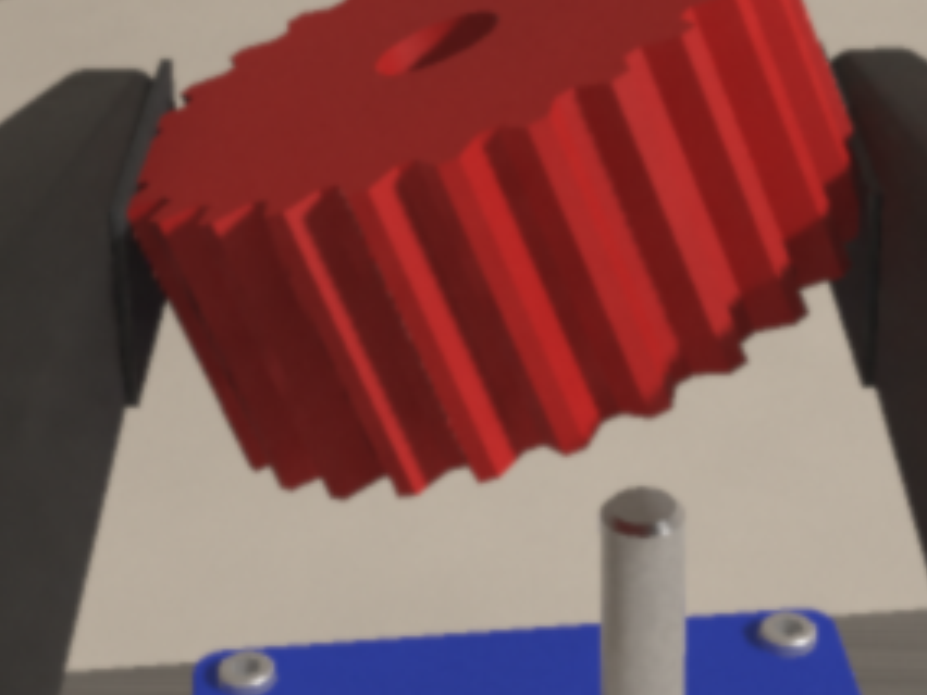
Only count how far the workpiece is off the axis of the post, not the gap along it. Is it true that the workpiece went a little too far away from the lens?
No

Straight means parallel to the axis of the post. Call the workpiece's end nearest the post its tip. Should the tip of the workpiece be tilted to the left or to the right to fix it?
The tip should be tilted to the left.

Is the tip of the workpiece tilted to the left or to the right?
The tip is tilted to the right.

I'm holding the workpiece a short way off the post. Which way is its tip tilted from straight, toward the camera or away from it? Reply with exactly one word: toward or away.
toward

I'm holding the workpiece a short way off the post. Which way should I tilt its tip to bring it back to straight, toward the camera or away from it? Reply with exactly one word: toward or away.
away

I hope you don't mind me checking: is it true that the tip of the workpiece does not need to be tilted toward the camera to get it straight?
Yes

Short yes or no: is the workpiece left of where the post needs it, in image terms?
Yes
